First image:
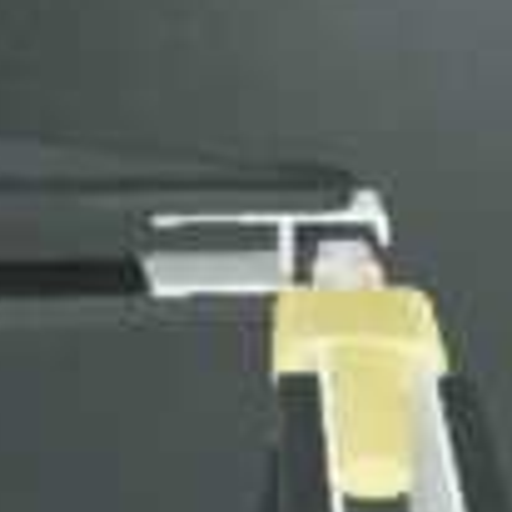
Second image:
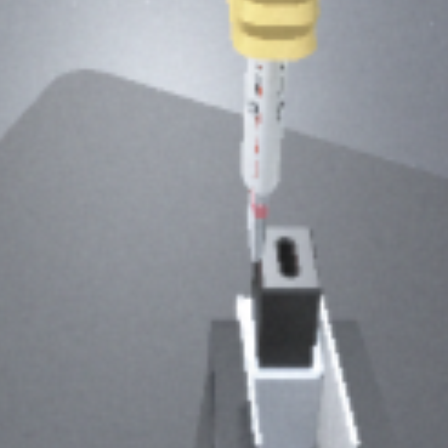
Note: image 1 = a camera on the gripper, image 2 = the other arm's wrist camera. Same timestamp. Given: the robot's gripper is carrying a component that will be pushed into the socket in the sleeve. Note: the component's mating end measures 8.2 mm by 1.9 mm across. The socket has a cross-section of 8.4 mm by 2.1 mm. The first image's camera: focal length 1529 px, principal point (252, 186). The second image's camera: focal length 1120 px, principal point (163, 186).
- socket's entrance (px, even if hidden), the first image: (339, 270)
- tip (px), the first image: (342, 244)
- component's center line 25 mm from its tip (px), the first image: (349, 293)
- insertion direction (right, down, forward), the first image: [-0.02, -0.24, 0.97]
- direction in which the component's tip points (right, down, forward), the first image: [0.02, -0.24, 0.97]
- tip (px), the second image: (254, 250)
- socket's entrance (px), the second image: (287, 257)
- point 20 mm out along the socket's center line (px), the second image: (297, 136)
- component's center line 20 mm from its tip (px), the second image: (262, 132)
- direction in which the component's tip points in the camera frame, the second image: [0.00, 0.80, 0.60]
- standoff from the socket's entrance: 1 mm
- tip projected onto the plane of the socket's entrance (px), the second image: (254, 256)
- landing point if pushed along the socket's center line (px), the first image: (341, 242)
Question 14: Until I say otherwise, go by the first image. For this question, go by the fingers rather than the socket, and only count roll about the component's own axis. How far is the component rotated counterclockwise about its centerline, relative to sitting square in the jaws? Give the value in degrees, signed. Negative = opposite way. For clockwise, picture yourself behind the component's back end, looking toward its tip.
0.0
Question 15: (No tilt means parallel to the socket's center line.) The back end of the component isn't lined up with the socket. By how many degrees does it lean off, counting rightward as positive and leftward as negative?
-2.0°
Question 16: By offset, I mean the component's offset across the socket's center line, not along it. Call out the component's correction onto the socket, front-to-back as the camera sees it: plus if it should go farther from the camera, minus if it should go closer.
+4 mm
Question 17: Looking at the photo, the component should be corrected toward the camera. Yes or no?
No
